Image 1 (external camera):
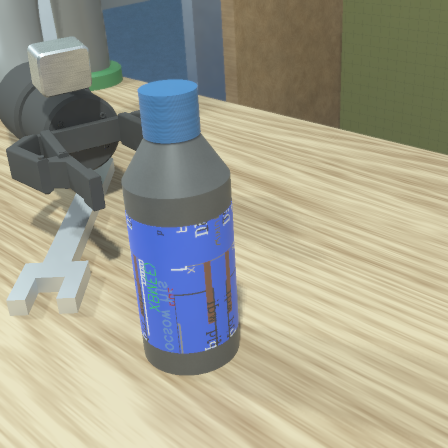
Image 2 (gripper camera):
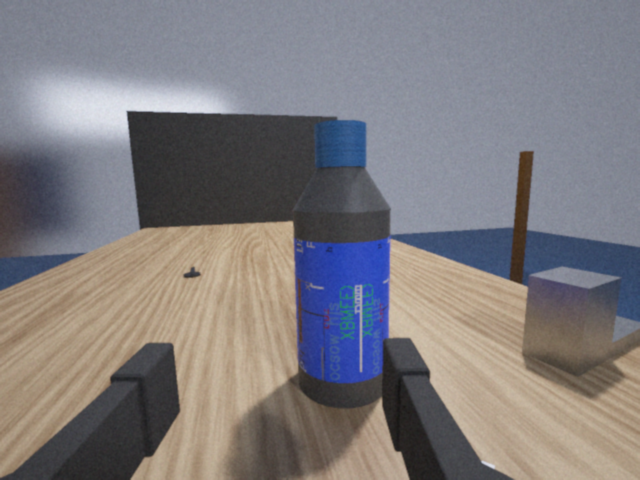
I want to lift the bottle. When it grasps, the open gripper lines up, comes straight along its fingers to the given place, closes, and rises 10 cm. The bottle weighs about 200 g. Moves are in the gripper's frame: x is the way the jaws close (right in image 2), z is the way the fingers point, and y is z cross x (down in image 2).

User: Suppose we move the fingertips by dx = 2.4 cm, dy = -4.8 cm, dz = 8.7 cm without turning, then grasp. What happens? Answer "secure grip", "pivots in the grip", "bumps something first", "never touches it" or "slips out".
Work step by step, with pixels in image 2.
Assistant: Open fingertips: (285, 199) and (397, 196)
Their height above the table: 11.0 cm
Way in: clear.
The fingers overlap it by 2.0 cm from their tips.
Width at the pads: 5.1 cm
Once gripped, the pads press on it about 15° from head-on.
Weight: about 200 g
Center of mass: (341, 280)
The pads can hold that.
Answer: secure grip

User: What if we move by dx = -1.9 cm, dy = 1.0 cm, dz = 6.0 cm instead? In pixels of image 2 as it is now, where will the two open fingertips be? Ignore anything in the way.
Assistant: (193, 323) and (318, 320)

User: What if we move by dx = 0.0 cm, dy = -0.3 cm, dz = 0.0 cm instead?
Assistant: (176, 367) and (382, 362)

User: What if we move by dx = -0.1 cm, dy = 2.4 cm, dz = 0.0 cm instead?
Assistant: (182, 450) and (377, 446)

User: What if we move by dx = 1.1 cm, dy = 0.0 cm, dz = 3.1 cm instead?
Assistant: (240, 330) and (394, 326)
